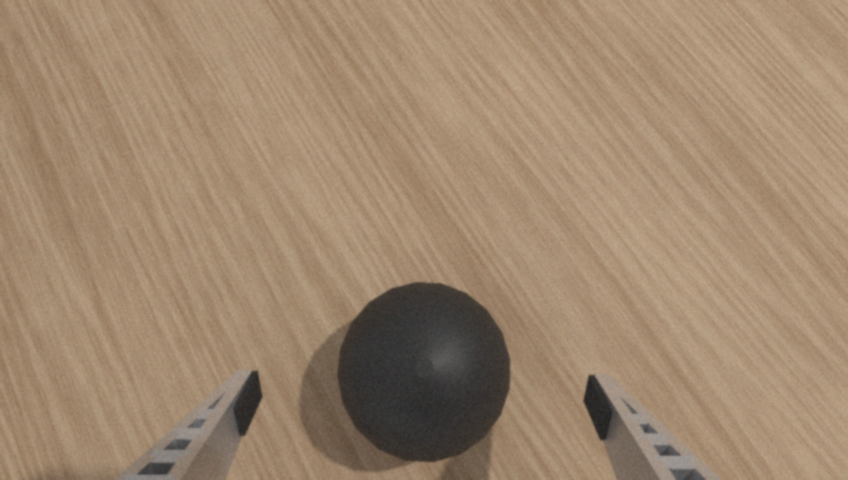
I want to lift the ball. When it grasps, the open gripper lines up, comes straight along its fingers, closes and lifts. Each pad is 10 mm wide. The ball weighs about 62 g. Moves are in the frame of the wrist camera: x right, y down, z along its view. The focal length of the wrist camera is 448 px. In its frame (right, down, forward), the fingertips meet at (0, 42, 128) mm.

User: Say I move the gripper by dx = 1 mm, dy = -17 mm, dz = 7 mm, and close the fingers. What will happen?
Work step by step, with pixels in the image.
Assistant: Open fingertips: (272, 320) and (581, 323)
Their height above the table: 51 mm
Way in: clear.
The fingers overlap it by 14 mm from their tips.
They meet a corner or a slope.
That's too steep for friction to hold.
Answer: It slips out of the fingers as they lift.
